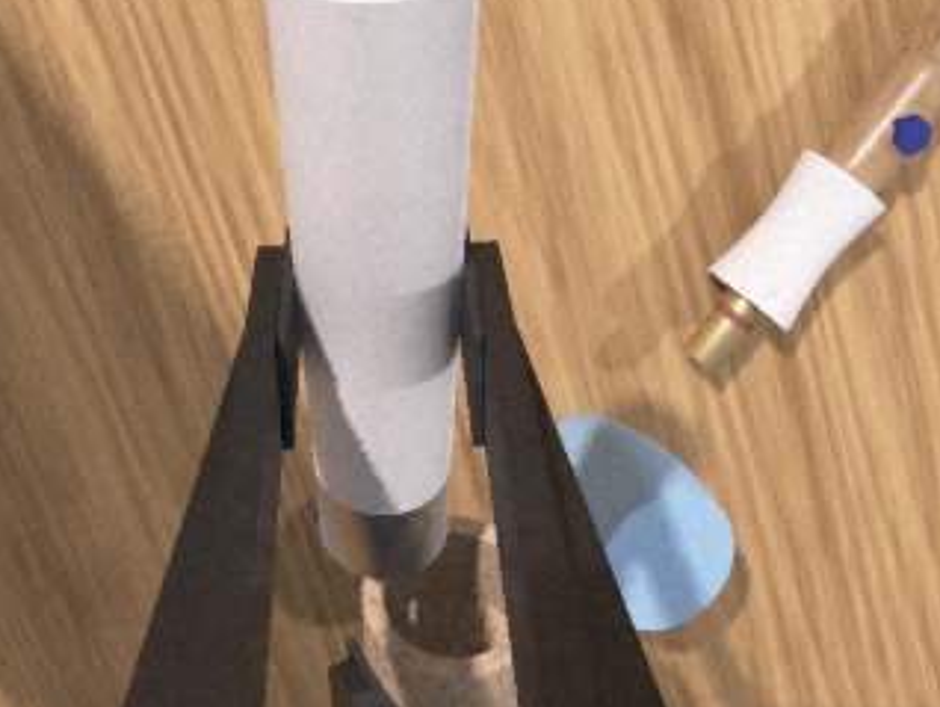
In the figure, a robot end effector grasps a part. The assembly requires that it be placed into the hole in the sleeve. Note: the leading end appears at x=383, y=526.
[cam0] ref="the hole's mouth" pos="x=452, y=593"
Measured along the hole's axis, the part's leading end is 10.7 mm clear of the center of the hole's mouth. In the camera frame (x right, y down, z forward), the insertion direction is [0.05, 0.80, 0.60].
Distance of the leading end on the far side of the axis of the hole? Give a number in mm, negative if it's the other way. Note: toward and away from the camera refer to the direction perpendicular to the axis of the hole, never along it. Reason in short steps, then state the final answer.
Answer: Leading end at x=383, y=526, hole at x=452, y=593
Gap along the axis ≈ 10.7 mm
Pushed straight in, it lands at x=385, y=584
Its miss has a component of 7.6 px away from the camera
Scale that way ≈ 7.88 px/mm
Offset = 7.6 / 7.88 = 1.0 mm
Answer: 1.0
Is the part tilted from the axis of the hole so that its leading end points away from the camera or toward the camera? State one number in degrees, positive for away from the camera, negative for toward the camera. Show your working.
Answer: If it were straight, the part would be seen about 36° from end-on
It's seen about 35° from end-on
Its rear end leans 36 - 35 = 1° toward the camera, so its leading end points away from the camera
Answer: 1
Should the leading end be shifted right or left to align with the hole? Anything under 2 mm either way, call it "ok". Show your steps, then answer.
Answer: Leading end at x=383, y=526, hole at x=452, y=593
Gap along the axis ≈ 10.7 mm
Pushed straight in, it lands at x=385, y=584
Its miss has a component of 67.4 px left
Scale that way ≈ 8.91 px/mm
Offset = 67.4 / 8.91 = 7.6 mm
Answer: right
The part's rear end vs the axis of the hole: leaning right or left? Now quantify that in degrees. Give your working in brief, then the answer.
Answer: Leading end at x=383, y=526
50 mm back along its center line: x=376, y=185
If it were straight, that would be at x=373, y=184
The difference has a component of 3.0 px right
At about 11.2 px/mm, that's 3.0 / 11.2 = 0.3 mm
Its rear end leans asin(0.3 / 50) = 0° that way
Answer: 0°
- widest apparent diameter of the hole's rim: 143 px
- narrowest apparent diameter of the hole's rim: 125 px
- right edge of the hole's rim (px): x=524, y=594
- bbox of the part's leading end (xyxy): [323, 476, 444, 580]
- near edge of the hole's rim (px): x=454, y=658
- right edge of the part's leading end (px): x=444, y=527
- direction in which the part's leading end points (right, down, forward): [0.04, 0.80, 0.60]
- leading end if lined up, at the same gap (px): x=453, y=535
